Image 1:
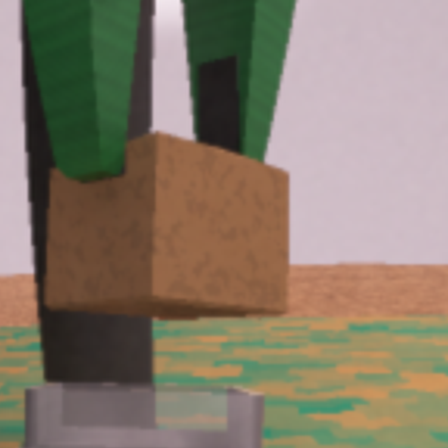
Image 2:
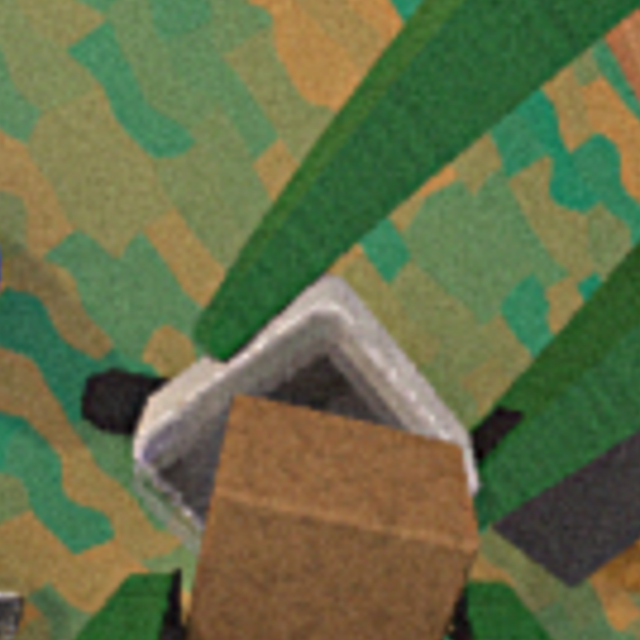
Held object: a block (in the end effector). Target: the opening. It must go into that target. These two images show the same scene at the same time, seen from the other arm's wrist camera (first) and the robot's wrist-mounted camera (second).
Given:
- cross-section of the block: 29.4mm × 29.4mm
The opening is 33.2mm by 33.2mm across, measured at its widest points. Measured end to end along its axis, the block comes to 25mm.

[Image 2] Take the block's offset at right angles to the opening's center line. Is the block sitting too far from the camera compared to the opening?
No
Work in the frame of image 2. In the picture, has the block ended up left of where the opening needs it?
No
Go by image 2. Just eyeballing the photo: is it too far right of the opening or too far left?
It's too far right.
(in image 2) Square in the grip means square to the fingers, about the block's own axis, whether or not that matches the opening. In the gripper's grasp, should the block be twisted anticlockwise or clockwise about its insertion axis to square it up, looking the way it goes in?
Anticlockwise
